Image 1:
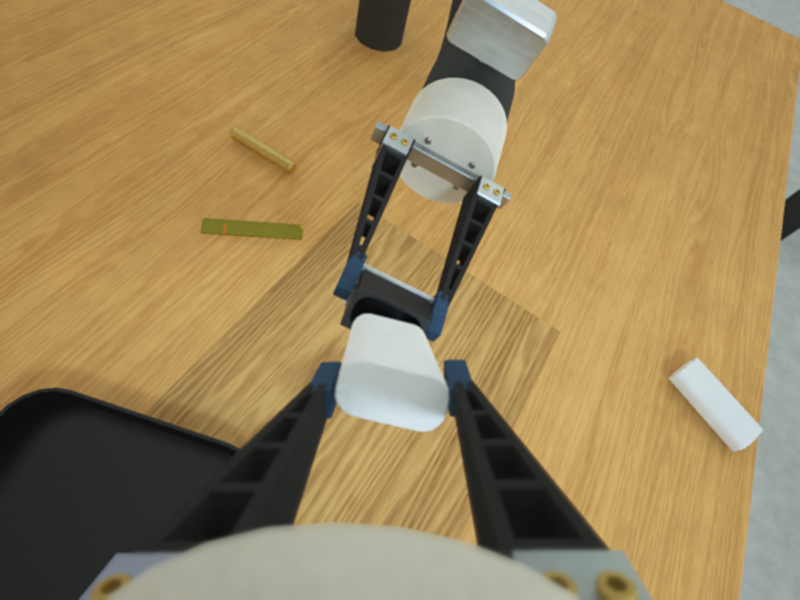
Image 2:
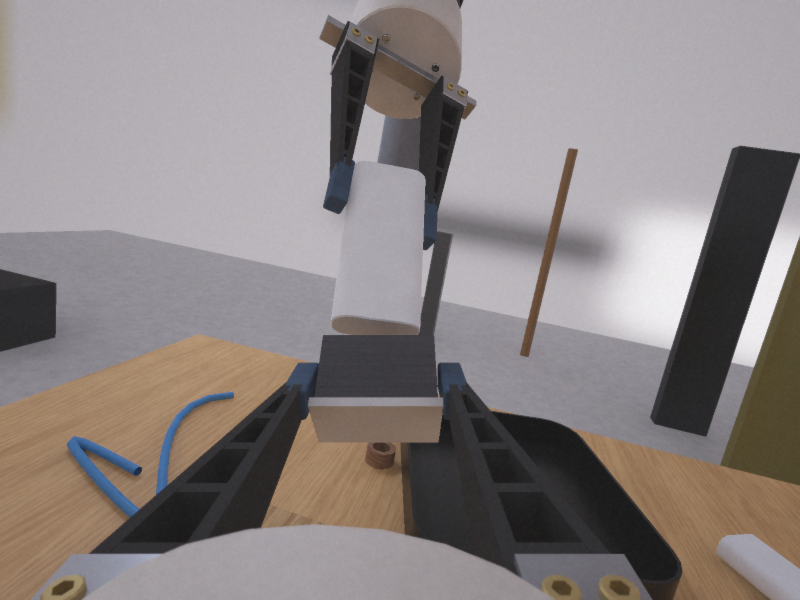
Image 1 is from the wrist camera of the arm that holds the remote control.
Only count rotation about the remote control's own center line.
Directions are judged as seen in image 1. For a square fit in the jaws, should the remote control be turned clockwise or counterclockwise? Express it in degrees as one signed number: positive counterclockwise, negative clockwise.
+16
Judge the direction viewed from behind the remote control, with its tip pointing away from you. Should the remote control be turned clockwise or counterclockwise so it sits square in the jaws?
counterclockwise
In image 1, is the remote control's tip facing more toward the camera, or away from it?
away
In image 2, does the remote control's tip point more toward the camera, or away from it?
toward
